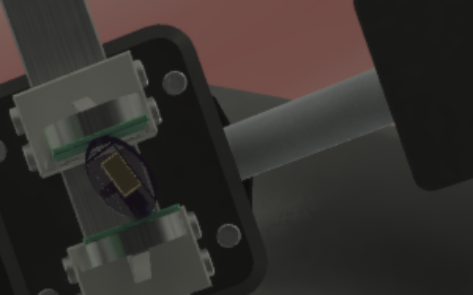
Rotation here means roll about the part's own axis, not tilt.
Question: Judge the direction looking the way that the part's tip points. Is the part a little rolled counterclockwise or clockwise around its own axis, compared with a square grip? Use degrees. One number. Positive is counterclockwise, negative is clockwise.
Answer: -17
